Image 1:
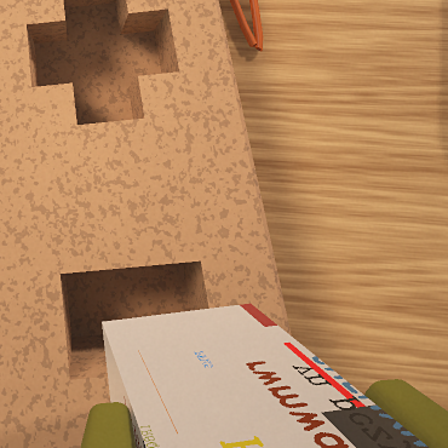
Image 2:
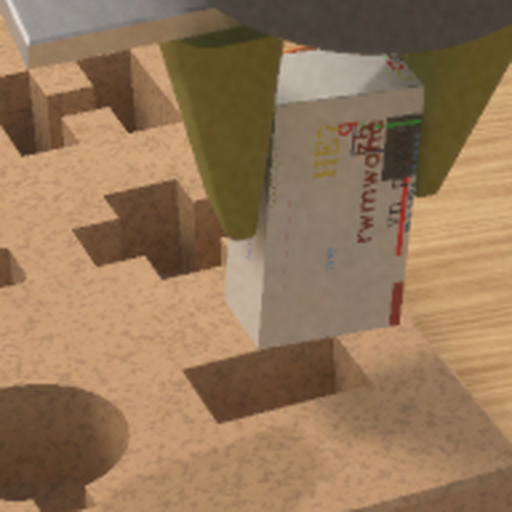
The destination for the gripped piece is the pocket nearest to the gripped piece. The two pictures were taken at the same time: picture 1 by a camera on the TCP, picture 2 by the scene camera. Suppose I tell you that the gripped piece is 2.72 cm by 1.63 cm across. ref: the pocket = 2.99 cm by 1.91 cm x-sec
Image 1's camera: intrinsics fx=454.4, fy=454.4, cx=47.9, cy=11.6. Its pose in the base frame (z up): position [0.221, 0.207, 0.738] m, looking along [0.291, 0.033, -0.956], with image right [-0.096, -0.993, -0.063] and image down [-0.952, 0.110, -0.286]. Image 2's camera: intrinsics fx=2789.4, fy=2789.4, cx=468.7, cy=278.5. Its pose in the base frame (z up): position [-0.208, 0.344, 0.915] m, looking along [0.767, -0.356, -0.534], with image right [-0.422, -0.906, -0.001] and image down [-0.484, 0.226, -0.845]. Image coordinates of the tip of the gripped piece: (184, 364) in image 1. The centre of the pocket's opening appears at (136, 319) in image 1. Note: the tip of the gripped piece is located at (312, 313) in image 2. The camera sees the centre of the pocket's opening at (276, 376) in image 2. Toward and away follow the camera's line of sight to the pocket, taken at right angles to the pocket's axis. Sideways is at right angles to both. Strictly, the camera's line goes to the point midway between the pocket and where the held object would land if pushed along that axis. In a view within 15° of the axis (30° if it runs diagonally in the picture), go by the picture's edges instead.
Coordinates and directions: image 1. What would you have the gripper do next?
Tilt the gripped piece's tail end 4.1° to the left and 4.3° nearer to the camera, pivoting on its tip. Move the gripped piece 4.9 mm to the left and 4.7 mm nearer to the camera. Then push it straight in.
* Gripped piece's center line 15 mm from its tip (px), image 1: (218, 417)
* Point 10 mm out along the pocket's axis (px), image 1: (143, 338)
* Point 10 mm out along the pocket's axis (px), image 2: (274, 330)
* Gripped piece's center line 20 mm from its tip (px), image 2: (320, 218)
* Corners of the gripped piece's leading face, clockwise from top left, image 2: (224, 300), (363, 277), (399, 325), (257, 350)
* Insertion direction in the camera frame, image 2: [0.00, 0.85, 0.53]
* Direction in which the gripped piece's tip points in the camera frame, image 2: [-0.10, 0.84, 0.54]
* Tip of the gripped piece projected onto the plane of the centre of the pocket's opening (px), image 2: (314, 377)
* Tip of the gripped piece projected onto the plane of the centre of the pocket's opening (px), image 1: (169, 333)
